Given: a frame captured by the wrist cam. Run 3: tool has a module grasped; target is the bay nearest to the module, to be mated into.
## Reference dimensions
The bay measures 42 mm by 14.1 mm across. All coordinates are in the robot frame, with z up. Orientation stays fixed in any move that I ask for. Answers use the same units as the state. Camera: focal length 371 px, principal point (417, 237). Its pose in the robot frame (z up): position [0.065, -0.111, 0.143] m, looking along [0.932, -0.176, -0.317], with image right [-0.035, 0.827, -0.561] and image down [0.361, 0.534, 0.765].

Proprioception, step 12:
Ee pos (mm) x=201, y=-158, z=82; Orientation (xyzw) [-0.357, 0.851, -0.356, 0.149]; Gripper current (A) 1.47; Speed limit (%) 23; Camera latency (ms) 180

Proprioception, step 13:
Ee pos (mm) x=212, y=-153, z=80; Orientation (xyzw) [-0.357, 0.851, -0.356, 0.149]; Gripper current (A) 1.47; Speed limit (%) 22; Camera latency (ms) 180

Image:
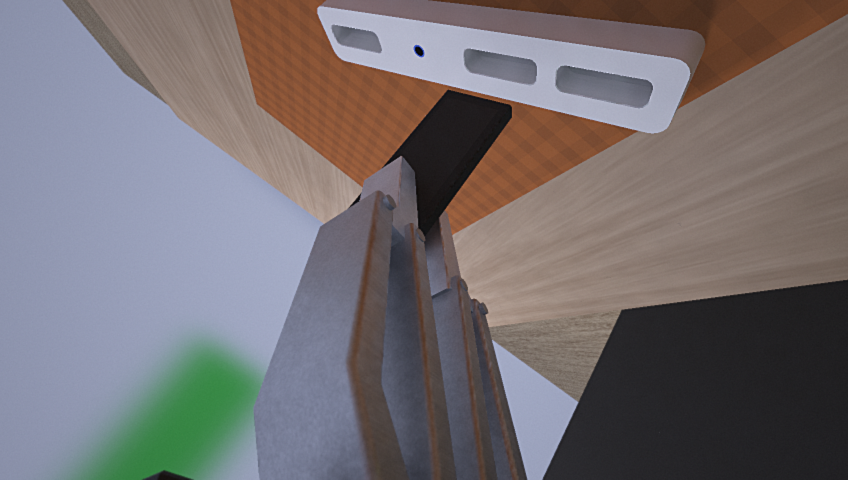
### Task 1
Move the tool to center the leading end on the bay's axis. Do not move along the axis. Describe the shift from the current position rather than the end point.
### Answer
x=2, y=-4, z=0
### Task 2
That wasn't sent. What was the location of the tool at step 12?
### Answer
x=201, y=-158, z=82
